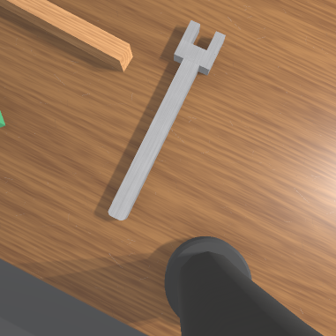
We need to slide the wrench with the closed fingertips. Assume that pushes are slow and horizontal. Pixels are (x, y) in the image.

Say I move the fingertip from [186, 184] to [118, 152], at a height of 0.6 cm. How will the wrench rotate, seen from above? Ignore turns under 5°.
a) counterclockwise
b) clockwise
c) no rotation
b
